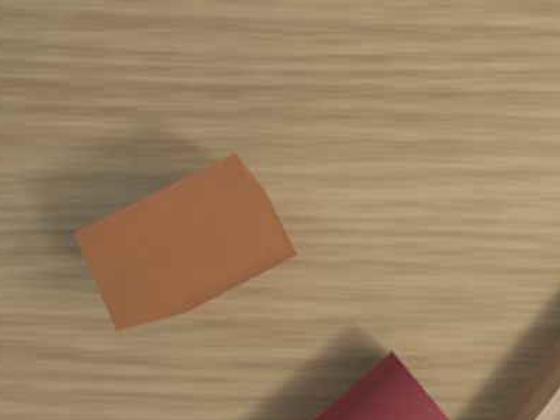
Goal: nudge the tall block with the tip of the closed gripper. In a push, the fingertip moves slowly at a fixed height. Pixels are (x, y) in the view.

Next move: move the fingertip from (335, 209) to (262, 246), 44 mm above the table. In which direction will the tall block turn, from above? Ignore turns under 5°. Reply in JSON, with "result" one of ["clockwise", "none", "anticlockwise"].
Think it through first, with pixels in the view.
In the view, it goes mostly left.
The center of mass is at (206, 246). Projected to the push's height, it's at (197, 244).
The push's line passes below the center of mass.
Pushing left, below the center of mass, turns it clockwise.
Answer: {"result": "clockwise"}
